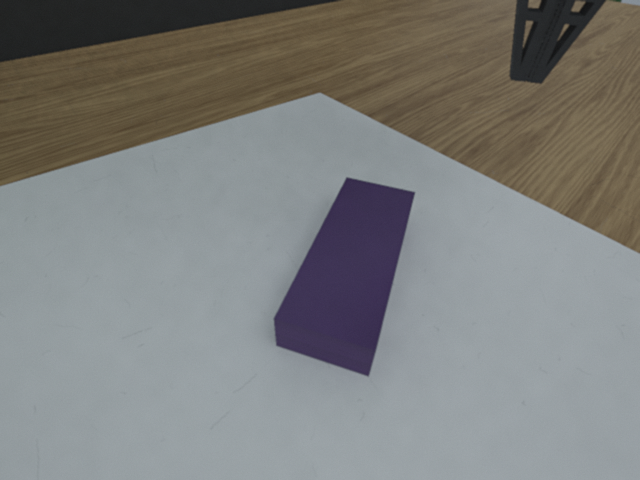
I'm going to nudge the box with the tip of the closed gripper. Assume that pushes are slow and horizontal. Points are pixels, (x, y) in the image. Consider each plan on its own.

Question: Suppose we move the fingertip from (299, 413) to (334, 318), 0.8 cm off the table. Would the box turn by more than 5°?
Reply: No.

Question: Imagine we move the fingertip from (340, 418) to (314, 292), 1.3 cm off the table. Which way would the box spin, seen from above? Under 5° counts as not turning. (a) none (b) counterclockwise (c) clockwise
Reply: c

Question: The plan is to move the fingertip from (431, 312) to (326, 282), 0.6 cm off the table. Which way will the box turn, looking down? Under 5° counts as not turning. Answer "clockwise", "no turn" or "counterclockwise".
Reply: clockwise

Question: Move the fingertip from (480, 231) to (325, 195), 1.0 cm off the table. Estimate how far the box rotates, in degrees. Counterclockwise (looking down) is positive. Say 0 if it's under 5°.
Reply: 44

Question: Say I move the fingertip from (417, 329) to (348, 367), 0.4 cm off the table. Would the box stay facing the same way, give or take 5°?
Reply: No

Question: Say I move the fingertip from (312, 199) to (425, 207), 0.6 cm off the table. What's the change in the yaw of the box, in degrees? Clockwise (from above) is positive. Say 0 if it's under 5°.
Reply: 36
